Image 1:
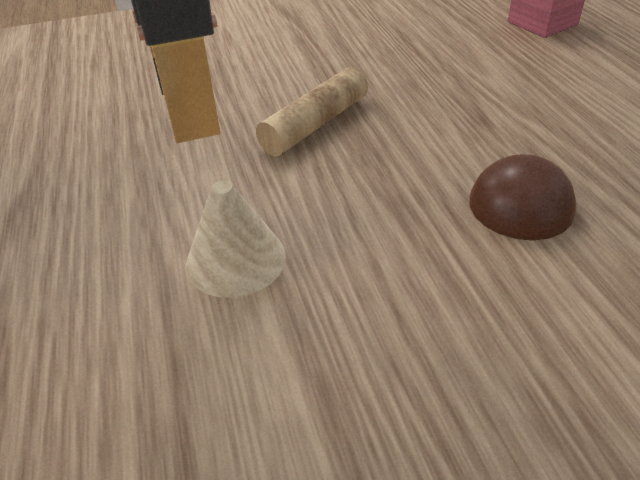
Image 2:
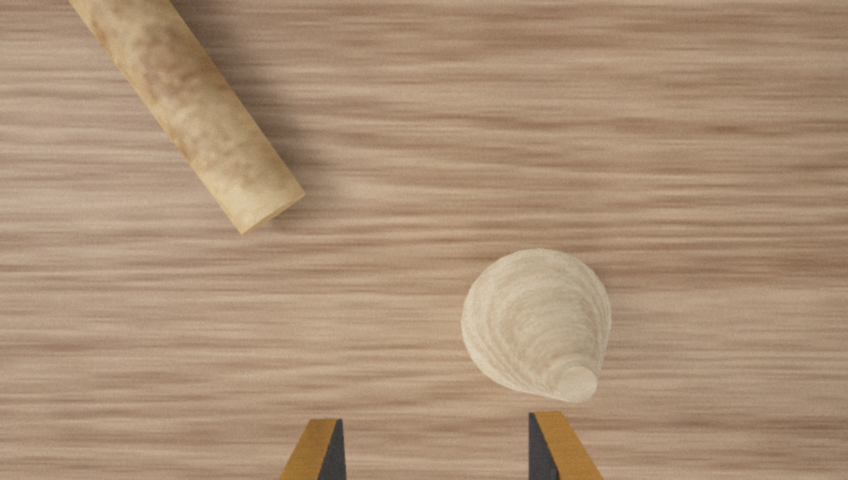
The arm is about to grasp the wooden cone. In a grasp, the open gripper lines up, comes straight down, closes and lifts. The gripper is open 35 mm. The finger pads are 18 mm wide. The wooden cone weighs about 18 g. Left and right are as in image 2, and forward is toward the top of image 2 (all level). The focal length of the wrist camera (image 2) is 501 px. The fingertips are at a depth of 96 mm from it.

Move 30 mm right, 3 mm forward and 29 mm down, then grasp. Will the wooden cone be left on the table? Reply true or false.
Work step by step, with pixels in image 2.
Open fingertips: (486, 378) and (627, 373)
Their height above the table: 33 mm
Way in: clear.
The fingers overlap it by 10 mm from their tips.
Width at the pads: 17 mm
Once gripped, the pads press on it about 25° from head-on.
Weight: about 18 g
Center of mass: (546, 337), 1 mm horizontally from the middle of where it's gripped
The pads can hold that.
Answer: false

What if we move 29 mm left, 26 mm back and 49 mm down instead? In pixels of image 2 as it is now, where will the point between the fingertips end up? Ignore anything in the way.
(335, 438)

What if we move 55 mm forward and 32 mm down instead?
(434, 165)
